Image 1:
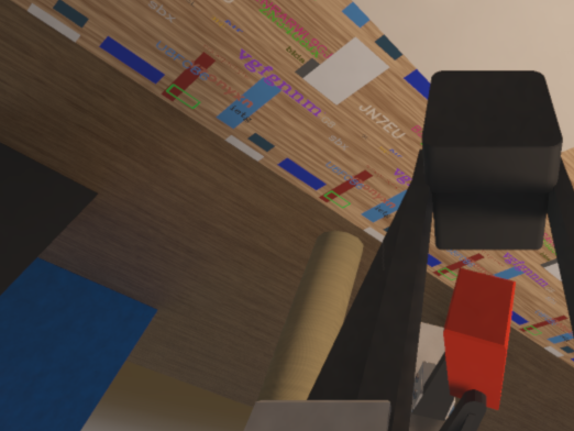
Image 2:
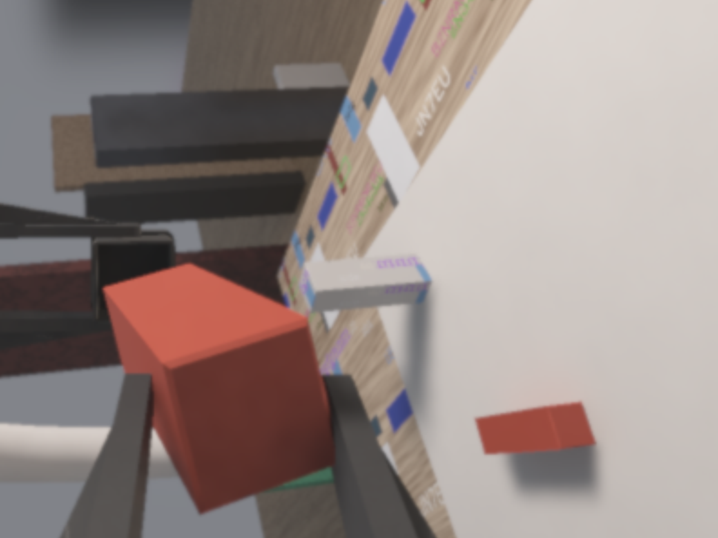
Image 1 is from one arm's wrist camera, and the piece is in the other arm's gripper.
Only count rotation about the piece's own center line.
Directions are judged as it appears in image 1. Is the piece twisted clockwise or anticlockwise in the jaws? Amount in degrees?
Clockwise, 14°

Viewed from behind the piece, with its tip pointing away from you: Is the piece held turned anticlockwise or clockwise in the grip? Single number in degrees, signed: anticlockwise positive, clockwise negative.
14
